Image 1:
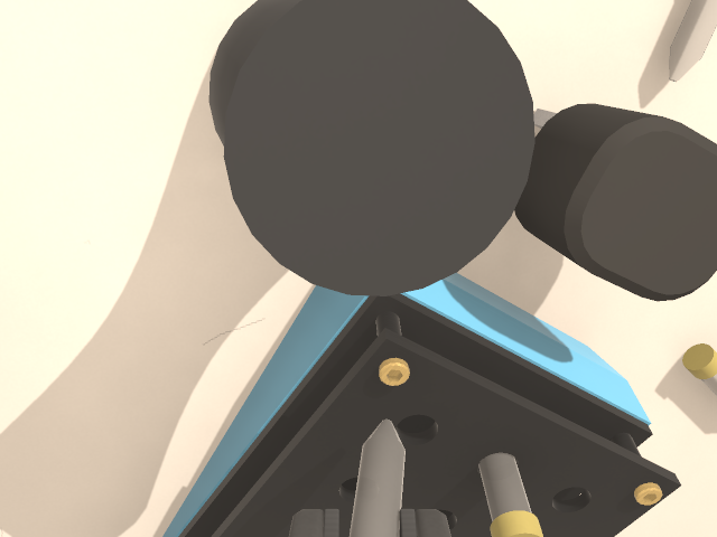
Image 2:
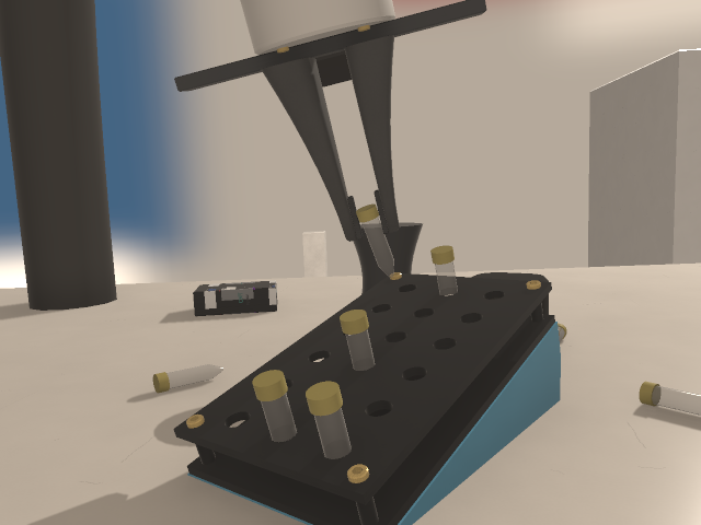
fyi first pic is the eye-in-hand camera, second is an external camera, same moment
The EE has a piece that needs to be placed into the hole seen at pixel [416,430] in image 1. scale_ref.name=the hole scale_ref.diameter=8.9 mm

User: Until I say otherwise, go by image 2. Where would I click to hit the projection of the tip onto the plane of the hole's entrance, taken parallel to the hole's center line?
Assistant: (393, 285)
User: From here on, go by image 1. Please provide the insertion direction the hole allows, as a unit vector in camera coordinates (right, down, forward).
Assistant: [-0.04, -0.54, 0.84]
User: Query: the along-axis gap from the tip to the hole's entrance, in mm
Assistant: 4
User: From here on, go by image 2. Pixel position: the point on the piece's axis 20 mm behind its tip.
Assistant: (377, 238)
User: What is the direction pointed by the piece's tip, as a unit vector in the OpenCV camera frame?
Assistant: [0.35, 0.88, 0.31]
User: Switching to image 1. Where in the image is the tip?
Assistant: (386, 422)
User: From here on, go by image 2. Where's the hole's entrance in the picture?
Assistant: (407, 288)
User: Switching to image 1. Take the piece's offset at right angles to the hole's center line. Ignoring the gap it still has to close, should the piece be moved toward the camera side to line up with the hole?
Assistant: No
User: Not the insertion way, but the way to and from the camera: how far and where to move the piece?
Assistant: 8 mm farther from the camera
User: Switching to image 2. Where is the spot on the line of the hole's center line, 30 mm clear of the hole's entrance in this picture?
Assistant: (395, 227)
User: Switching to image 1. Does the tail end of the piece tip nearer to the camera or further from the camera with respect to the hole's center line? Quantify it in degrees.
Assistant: 1° nearer
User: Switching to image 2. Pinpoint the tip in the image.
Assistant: (391, 276)
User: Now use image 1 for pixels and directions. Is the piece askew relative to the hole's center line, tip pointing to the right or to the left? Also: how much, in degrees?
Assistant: 9° right
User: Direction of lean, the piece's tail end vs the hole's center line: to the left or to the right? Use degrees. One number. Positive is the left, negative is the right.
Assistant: 9
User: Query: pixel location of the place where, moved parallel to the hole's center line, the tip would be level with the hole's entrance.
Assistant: (385, 406)
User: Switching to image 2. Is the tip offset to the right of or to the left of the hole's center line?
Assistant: Left
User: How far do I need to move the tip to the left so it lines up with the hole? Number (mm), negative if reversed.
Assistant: -6
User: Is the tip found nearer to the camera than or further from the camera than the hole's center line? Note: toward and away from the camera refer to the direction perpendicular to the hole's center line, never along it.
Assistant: Further
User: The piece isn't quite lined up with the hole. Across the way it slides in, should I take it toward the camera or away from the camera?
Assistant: toward
